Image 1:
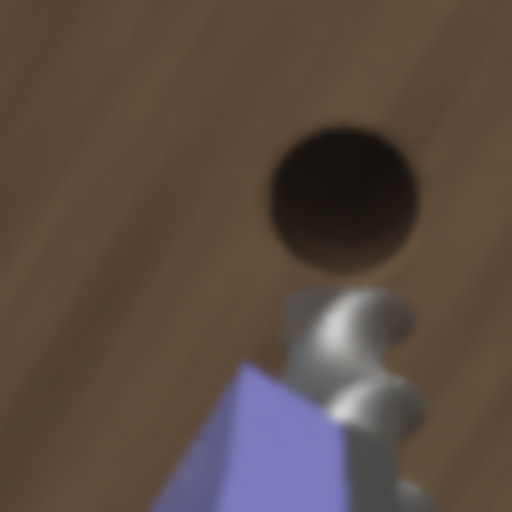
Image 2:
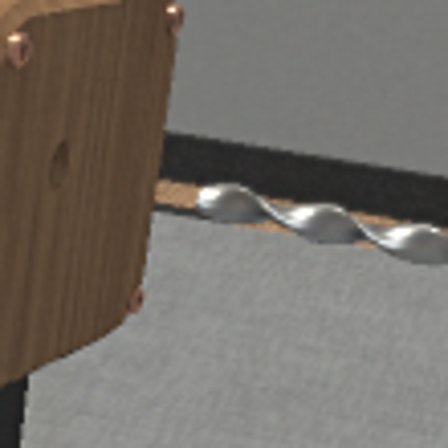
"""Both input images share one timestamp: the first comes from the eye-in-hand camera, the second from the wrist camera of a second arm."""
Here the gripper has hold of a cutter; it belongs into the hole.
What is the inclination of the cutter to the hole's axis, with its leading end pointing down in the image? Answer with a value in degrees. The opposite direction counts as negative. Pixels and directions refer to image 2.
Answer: 0.1
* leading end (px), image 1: (347, 318)
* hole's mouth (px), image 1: (343, 203)
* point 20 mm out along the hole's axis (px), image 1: (348, 315)
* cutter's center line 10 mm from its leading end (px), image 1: (350, 386)
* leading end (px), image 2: (202, 197)
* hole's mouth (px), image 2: (61, 167)
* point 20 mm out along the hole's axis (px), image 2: (199, 197)
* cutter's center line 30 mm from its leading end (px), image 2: (425, 245)
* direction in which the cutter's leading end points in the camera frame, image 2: [-0.88, -0.28, 0.38]
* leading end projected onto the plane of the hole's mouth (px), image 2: (61, 167)
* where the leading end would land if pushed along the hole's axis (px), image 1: (342, 202)
